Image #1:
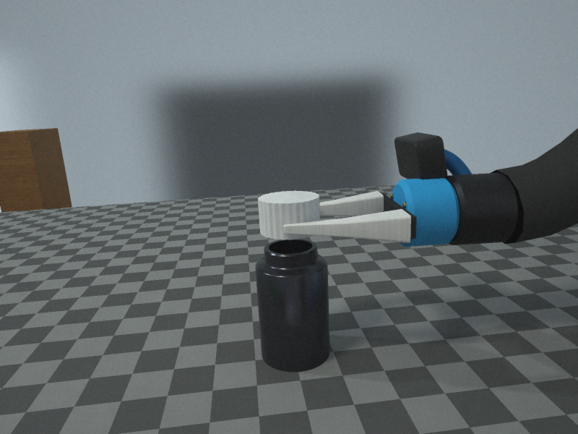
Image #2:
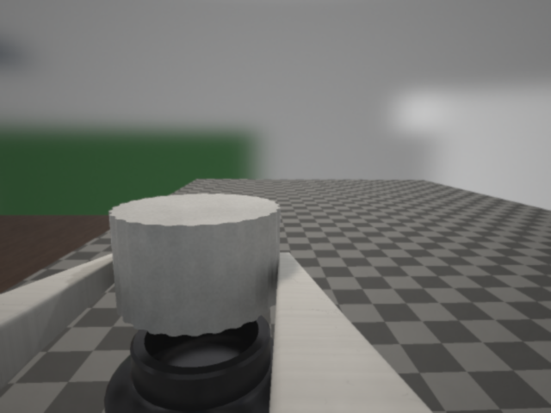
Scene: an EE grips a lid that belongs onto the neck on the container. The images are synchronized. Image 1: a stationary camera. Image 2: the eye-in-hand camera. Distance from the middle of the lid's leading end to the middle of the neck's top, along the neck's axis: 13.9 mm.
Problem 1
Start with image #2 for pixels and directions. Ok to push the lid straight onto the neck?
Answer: Yes. It's lined up and straight, so guide it straight on.
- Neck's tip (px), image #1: (290, 246)
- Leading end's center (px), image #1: (290, 230)
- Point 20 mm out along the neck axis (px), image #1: (289, 223)
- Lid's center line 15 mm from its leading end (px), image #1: (289, 213)
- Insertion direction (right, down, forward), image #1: [0.05, 0.97, 0.25]
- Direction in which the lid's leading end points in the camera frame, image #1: [0.05, 0.97, 0.25]
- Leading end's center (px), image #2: (201, 292)
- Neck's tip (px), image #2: (203, 330)
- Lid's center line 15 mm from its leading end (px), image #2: (200, 248)
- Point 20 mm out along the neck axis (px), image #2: (201, 274)
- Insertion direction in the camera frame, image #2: [-0.01, 0.98, 0.18]
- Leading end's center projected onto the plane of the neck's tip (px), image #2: (203, 331)
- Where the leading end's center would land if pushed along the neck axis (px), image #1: (291, 246)
